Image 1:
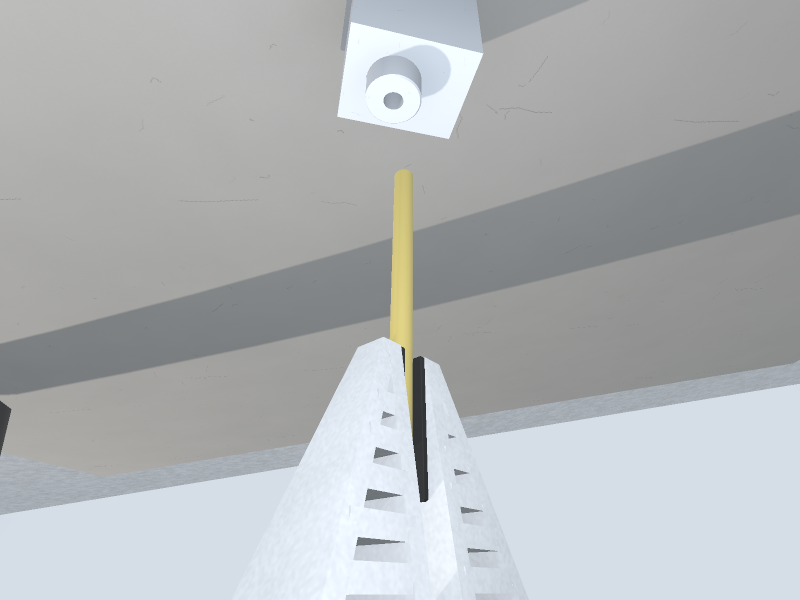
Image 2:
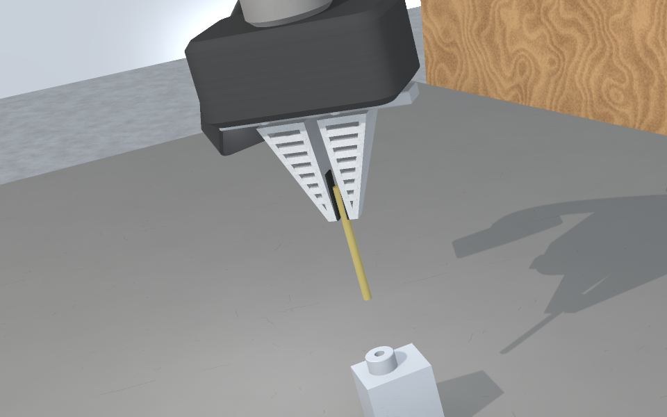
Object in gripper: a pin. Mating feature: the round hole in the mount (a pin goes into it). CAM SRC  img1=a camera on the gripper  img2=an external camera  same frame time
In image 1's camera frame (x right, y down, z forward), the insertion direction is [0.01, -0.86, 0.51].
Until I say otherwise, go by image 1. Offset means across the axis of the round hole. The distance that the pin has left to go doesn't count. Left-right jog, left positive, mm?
2.8 mm
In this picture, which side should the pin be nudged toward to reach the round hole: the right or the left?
It should be nudged toward the left.
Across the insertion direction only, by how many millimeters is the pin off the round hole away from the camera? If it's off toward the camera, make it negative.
-2.3 mm
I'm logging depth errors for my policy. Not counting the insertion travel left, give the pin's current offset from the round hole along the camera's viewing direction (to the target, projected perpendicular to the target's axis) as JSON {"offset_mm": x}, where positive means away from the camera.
{"offset_mm": -2.3}
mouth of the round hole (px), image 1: [393, 101]
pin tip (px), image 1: [403, 176]
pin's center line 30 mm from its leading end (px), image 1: [402, 291]
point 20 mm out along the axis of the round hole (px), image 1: [391, 156]
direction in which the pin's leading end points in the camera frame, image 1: [0.02, -0.86, 0.51]
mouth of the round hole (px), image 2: [379, 353]
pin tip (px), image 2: [368, 298]
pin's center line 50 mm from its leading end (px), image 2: [341, 204]
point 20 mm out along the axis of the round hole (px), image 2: [369, 317]
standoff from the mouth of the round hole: 28.8 mm
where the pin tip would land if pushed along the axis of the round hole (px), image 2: [381, 349]
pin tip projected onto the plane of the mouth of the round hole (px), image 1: [404, 93]
